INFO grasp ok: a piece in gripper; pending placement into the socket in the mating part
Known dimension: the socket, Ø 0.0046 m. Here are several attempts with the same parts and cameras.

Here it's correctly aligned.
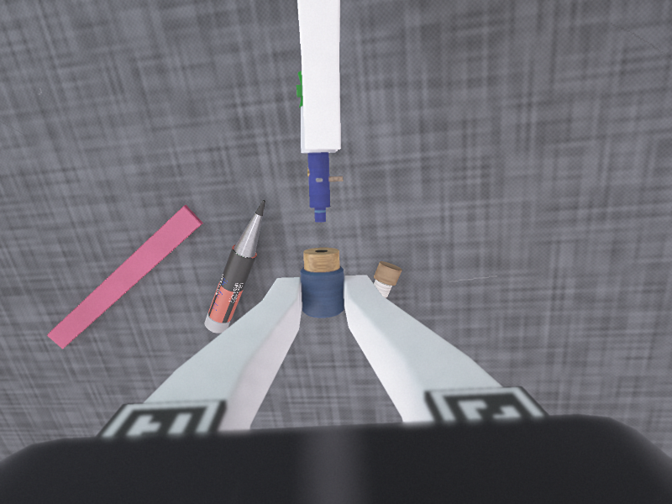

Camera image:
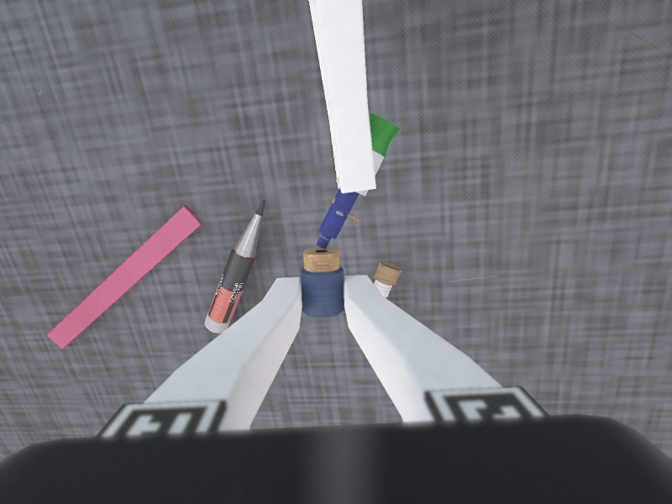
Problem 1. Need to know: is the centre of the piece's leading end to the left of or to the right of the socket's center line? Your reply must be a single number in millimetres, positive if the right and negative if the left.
-0.1

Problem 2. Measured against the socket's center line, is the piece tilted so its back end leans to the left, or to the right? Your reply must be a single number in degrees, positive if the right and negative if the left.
28
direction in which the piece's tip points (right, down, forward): [-0.45, 0.87, 0.20]

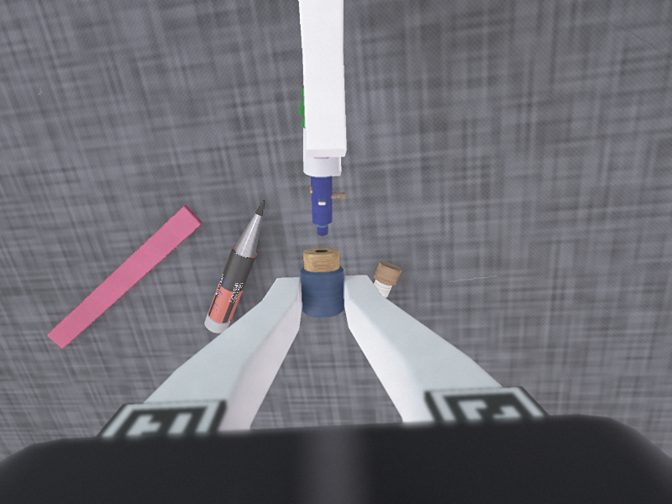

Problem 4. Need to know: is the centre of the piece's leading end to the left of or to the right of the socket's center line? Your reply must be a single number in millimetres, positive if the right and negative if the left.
0.6

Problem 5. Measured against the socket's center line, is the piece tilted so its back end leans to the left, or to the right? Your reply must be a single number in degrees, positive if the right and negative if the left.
1
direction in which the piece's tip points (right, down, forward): [0.00, 0.86, 0.51]

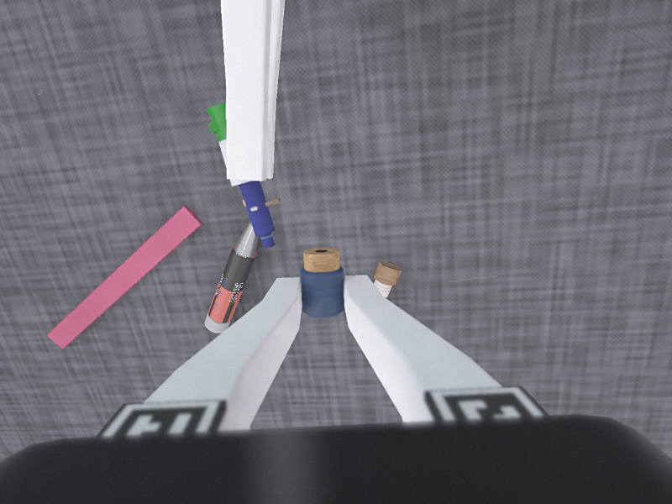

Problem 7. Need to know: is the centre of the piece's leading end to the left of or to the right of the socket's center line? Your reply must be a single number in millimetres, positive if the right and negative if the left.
-19.3

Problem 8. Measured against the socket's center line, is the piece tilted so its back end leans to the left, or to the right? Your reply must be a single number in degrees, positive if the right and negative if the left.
-14
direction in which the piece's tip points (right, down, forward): [0.27, 0.94, 0.22]

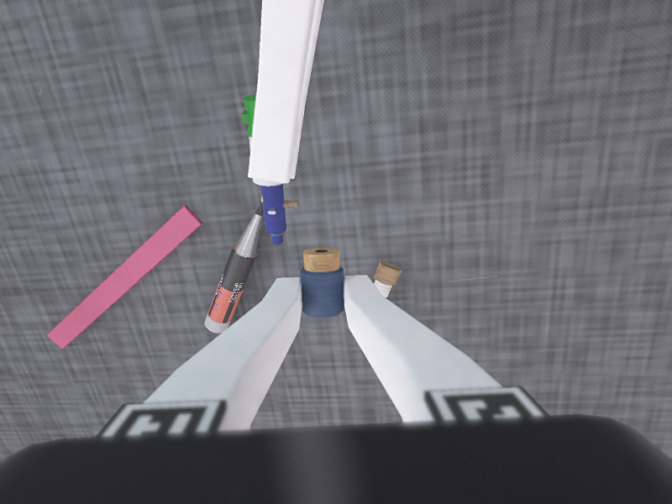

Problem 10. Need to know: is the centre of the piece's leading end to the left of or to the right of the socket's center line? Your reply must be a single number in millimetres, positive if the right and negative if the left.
-16.4

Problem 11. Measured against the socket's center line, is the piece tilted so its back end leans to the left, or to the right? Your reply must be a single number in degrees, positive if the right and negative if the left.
-1
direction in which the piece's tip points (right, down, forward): [0.01, 0.86, 0.52]

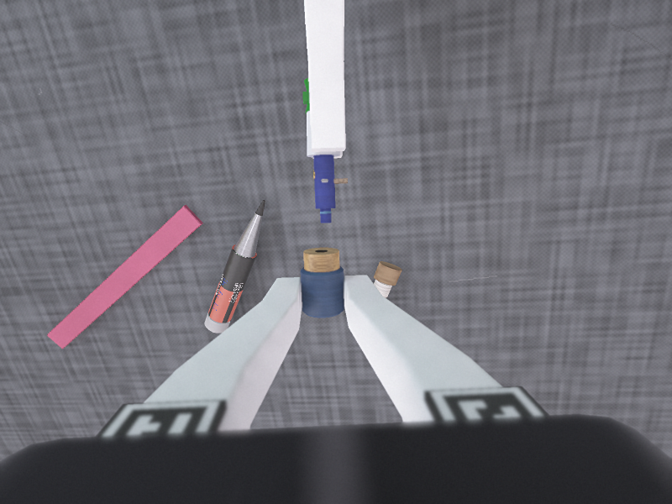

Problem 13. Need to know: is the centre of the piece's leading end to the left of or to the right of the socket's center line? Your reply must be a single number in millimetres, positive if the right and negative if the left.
2.1

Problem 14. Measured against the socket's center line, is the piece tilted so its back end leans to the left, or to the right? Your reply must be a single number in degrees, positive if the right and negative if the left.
0
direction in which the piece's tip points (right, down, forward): [0.03, 0.99, 0.12]

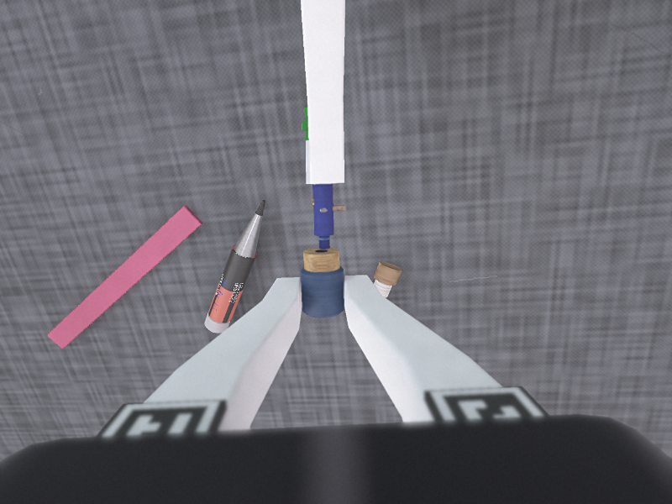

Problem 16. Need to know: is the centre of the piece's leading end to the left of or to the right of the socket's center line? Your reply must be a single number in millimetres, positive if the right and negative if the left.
1.2

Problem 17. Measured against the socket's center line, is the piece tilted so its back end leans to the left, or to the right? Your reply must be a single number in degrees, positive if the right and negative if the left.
0
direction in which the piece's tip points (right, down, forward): [0.02, 0.98, 0.21]

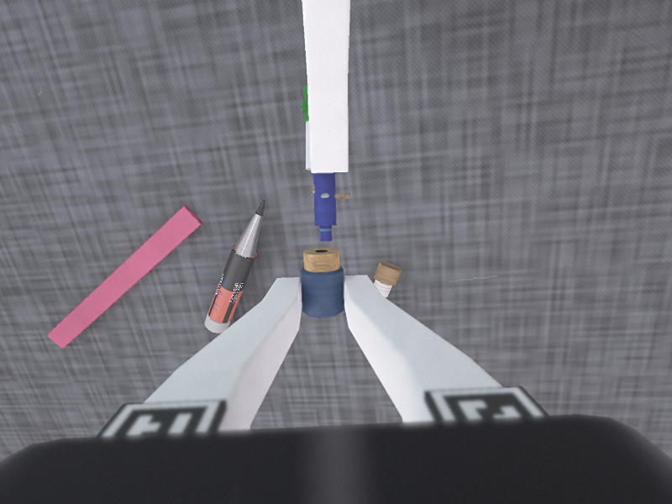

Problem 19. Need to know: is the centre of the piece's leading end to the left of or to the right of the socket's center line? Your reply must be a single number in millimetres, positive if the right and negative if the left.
1.8

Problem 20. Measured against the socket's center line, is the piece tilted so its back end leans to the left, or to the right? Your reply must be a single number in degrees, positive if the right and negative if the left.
0
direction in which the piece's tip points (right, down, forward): [0.03, 1.00, 0.09]
